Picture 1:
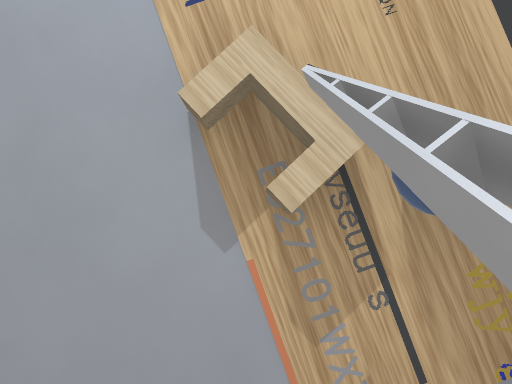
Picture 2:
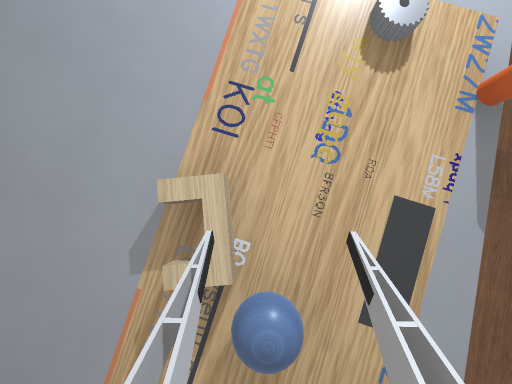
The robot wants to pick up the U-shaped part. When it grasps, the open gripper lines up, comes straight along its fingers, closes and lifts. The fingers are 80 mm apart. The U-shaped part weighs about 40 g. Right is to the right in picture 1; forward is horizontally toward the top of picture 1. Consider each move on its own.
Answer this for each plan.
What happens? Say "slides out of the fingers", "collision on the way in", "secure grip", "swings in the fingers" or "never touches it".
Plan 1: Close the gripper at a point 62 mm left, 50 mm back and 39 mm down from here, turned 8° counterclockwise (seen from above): collision on the way in
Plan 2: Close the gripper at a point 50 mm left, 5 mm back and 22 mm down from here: never touches it
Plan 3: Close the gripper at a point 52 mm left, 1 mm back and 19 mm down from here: never touches it
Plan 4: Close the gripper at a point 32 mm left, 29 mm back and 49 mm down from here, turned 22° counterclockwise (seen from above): collision on the way in
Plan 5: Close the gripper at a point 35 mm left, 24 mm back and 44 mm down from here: secure grip
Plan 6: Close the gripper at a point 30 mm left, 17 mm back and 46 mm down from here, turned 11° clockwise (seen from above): secure grip
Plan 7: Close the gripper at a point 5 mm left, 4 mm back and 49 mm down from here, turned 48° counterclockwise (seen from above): collision on the way in
